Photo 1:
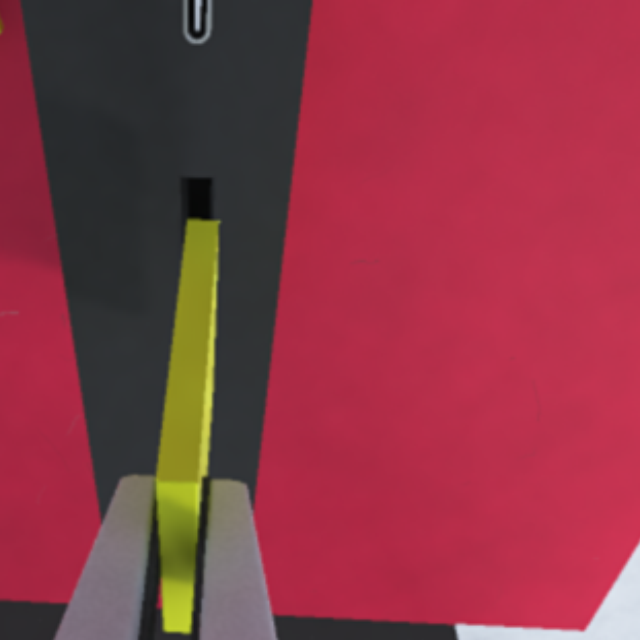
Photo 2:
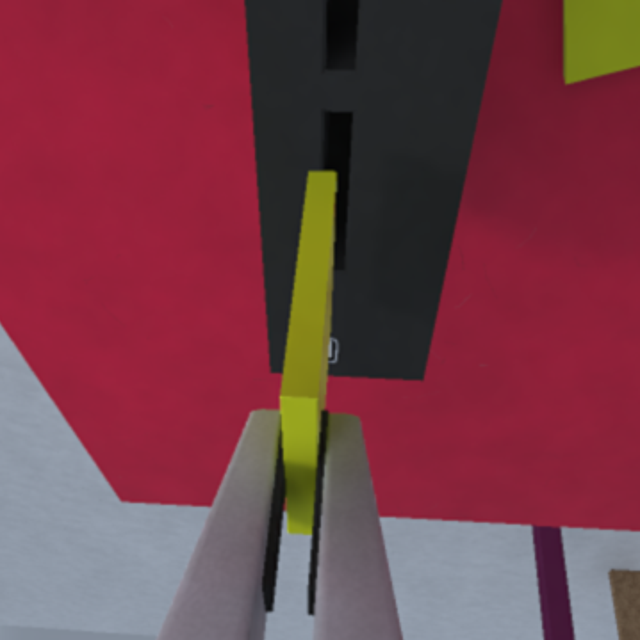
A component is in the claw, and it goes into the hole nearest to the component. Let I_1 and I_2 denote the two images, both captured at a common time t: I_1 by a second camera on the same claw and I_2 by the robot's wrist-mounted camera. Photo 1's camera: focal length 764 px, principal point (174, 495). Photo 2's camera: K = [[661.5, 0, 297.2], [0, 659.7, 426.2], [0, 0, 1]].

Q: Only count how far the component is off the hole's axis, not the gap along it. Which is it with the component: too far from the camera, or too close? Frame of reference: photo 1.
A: Too close to the camera, 3 mm.

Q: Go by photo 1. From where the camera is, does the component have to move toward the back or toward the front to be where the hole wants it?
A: back

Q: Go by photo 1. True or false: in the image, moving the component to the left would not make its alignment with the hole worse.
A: True

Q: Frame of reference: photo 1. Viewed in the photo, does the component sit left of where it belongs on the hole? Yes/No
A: No

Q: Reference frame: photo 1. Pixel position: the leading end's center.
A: (201, 313)

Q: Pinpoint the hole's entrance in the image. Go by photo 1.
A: (194, 271)

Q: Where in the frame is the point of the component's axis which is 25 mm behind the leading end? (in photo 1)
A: (192, 412)

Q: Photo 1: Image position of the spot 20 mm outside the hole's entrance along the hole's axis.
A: (187, 338)

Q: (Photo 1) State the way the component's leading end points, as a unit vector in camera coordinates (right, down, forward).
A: [0.08, -0.79, 0.60]

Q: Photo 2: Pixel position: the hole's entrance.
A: (335, 201)

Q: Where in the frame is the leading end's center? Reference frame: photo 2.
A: (321, 255)

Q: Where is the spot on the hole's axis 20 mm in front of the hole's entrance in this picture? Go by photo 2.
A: (330, 259)

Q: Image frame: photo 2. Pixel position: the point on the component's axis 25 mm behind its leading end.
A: (313, 341)

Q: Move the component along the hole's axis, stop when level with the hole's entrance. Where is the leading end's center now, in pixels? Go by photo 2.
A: (325, 210)

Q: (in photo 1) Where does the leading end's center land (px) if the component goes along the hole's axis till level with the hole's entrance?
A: (206, 261)
